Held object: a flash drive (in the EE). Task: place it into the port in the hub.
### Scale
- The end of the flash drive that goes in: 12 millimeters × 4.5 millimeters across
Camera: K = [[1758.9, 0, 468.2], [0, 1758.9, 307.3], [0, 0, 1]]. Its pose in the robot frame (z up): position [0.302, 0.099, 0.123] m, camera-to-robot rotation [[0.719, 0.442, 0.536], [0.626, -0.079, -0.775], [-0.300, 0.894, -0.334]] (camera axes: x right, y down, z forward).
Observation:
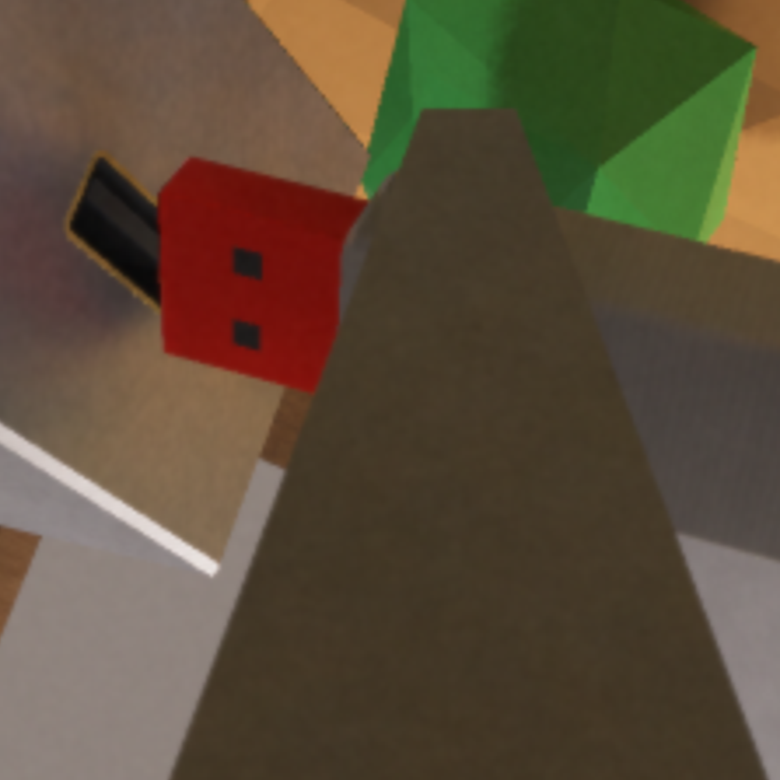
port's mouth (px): [138, 240]
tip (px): [174, 255]
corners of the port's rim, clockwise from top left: [98, 152], [203, 250], [175, 320], [66, 228]
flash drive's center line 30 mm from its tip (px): [659, 382]
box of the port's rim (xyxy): [66, 152, 203, 320]
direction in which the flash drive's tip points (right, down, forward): [-0.95, -0.25, 0.19]
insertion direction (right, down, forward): [-0.88, -0.13, 0.45]
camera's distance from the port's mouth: 10.9 cm
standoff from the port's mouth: 3.0 mm
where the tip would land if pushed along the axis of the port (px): [134, 250]
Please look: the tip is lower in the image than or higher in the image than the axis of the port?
lower
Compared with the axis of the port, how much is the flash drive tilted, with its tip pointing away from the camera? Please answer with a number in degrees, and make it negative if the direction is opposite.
-16
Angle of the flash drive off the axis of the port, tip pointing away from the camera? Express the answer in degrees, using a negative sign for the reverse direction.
-16
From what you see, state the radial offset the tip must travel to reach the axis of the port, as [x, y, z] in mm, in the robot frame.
[0.0, 0.0, -0.7]
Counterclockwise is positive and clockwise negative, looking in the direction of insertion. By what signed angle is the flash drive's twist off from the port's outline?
-32°
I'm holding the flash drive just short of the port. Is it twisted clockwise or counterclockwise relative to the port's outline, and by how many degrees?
Clockwise, 32 degrees.
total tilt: 17 degrees
